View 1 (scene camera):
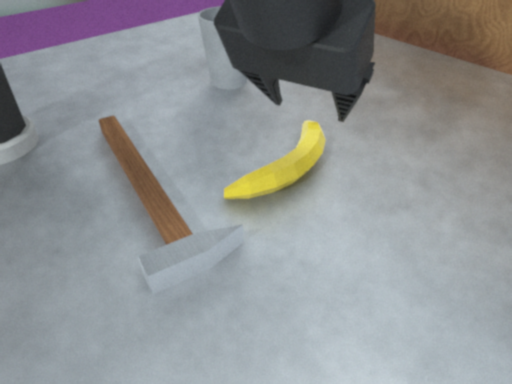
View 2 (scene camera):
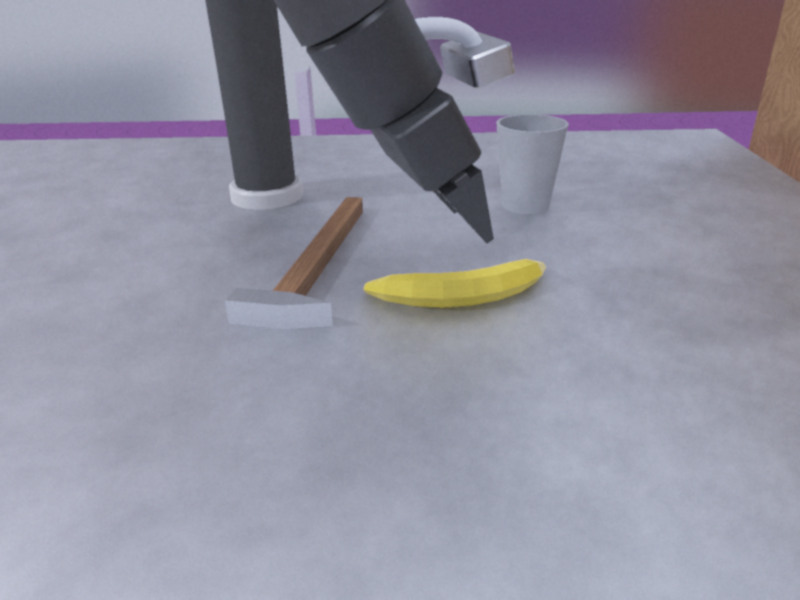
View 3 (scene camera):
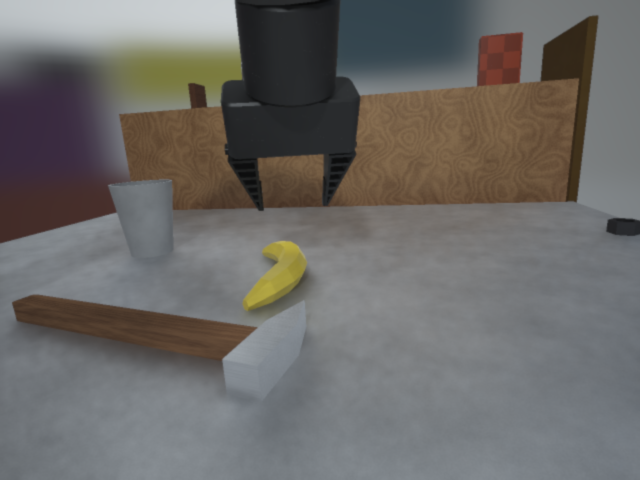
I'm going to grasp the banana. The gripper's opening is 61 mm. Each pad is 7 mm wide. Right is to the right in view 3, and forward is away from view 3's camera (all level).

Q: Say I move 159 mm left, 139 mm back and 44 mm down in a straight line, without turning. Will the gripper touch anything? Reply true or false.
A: false
